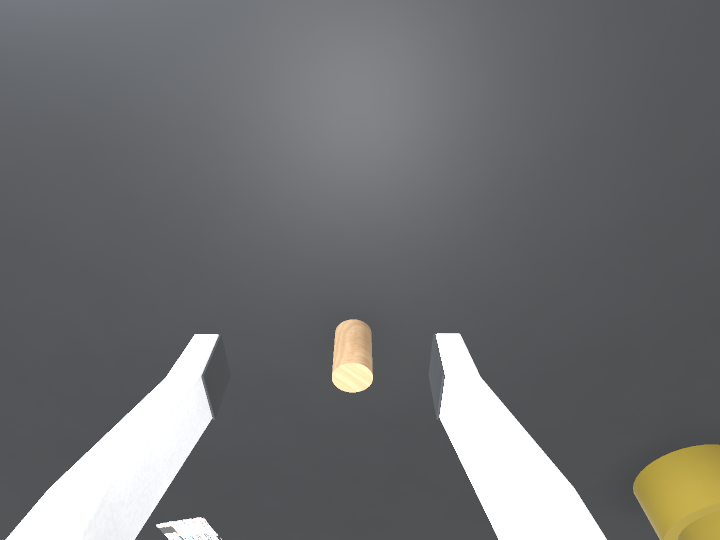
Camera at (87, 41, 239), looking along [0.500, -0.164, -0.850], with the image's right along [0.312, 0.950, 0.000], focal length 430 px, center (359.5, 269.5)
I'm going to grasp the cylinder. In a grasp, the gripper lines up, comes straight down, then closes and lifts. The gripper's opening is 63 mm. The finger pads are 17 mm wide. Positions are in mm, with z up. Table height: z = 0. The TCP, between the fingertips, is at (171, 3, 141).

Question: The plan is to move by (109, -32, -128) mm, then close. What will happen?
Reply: It's held firmly, and lifts cleanly.

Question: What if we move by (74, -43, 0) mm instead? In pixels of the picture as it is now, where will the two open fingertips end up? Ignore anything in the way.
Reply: (216, 508) and (369, 507)

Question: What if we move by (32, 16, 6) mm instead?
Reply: (312, 426) and (504, 425)
